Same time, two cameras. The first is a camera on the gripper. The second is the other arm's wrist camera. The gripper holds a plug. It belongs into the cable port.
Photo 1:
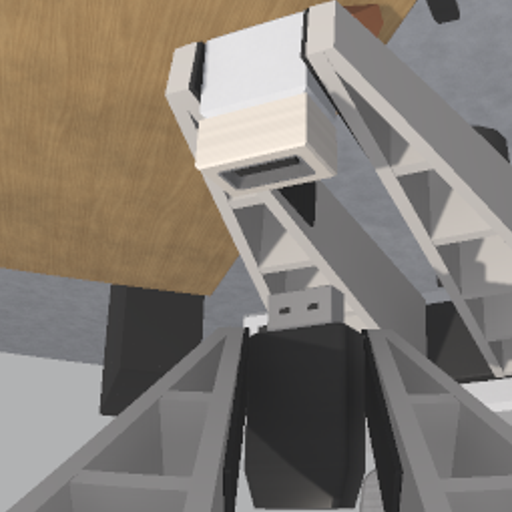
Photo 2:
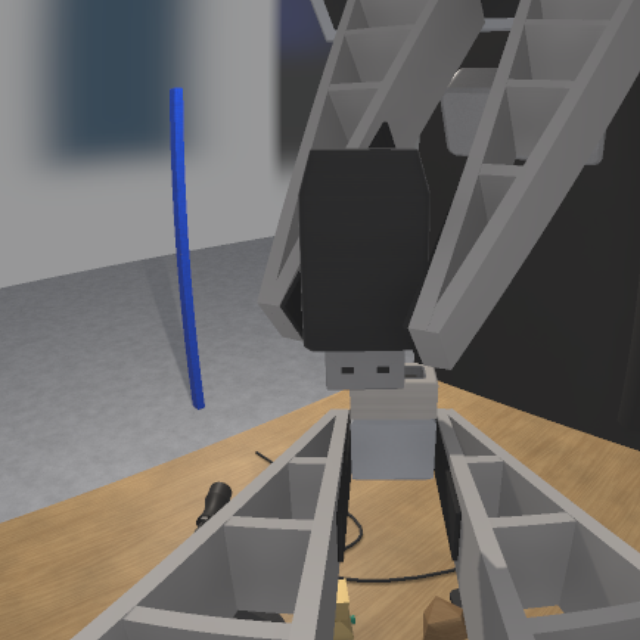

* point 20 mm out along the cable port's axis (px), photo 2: (394, 276)
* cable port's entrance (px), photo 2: (393, 372)
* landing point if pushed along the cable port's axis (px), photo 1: (306, 240)
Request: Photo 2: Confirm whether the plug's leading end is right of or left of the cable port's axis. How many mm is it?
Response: 5.0 mm left
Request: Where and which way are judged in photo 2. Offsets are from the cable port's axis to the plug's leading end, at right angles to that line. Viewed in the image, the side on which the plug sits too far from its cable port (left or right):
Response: Left
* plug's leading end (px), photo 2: (364, 383)
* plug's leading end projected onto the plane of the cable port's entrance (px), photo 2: (365, 435)
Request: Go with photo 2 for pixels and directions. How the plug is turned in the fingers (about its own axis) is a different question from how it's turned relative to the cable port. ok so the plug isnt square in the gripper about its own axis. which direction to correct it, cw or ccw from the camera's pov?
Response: cw
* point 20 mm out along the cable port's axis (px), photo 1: (262, 309)
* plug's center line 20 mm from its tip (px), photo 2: (364, 256)
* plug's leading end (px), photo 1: (306, 293)
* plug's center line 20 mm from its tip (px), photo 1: (305, 412)
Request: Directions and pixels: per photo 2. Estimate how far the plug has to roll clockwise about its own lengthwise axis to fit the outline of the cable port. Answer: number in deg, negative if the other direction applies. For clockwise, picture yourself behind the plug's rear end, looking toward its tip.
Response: 3
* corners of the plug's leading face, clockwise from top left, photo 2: (327, 376), (401, 375), (404, 389), (326, 390)
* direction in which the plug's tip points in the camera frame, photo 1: [0.01, -0.89, 0.46]
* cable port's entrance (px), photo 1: (266, 173)
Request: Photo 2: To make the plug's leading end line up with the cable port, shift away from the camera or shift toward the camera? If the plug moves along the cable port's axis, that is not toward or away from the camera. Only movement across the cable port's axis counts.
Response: away
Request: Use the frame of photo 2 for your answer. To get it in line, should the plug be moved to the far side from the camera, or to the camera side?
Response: To the far side from the camera, 24.8 mm.
